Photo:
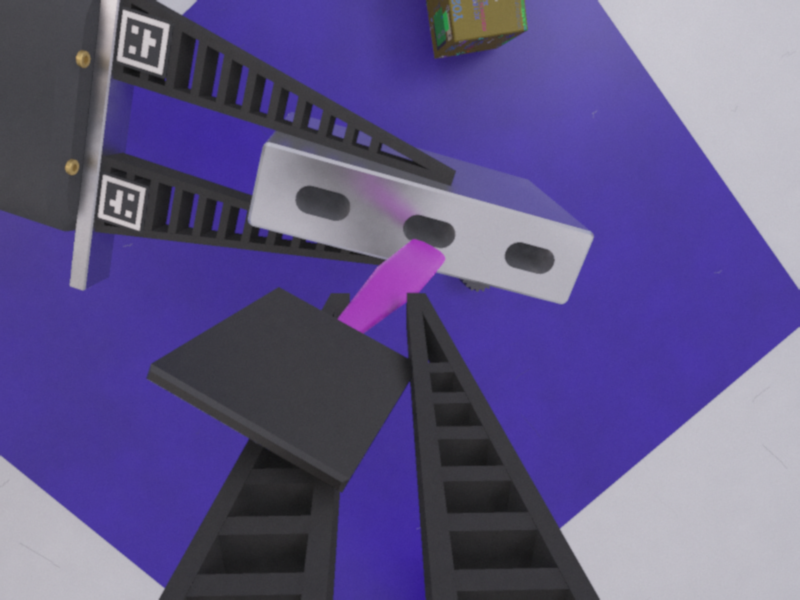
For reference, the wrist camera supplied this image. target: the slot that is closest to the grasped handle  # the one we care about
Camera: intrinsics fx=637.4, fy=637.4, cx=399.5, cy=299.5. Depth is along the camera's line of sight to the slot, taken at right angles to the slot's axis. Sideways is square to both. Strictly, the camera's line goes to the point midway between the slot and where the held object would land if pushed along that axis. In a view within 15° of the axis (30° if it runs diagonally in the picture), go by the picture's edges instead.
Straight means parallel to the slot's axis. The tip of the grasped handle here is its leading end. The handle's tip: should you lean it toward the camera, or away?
toward
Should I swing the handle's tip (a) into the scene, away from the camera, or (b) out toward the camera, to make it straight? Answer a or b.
b
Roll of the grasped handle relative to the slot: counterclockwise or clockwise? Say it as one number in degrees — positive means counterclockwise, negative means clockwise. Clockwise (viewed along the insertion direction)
-8
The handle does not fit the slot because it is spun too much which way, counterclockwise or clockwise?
clockwise
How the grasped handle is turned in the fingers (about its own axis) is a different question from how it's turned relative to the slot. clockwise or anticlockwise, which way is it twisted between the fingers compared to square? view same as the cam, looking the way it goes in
clockwise
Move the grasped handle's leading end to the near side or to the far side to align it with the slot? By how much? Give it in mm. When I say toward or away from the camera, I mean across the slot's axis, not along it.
Near side, 2 mm
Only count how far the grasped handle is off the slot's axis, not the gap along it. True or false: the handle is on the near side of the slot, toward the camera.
False
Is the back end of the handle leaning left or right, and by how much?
Left, 15°
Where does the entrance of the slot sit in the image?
[429, 231]
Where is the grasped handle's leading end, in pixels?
[429, 249]
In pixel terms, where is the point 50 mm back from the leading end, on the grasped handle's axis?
[381, 295]
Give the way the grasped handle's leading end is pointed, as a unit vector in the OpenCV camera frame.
[0.26, -0.28, 0.93]
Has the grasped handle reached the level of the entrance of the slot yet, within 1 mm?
No
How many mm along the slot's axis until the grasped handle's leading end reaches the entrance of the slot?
9 mm
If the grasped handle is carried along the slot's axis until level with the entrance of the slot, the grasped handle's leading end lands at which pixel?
[426, 240]
